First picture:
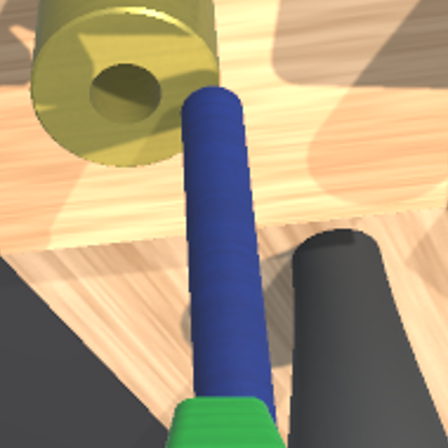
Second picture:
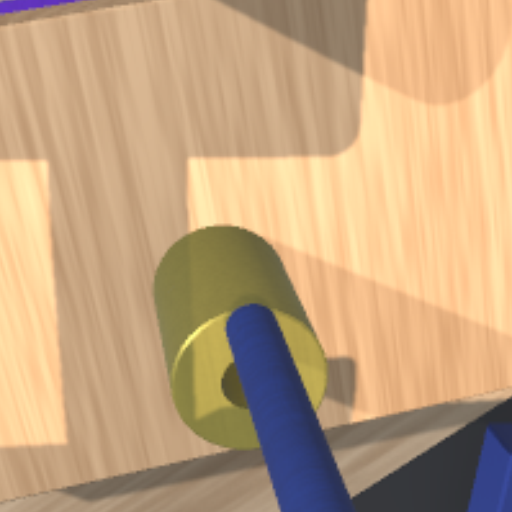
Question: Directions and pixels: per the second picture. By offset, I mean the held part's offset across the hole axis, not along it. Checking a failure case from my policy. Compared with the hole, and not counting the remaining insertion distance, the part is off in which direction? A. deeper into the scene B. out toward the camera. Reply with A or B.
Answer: B
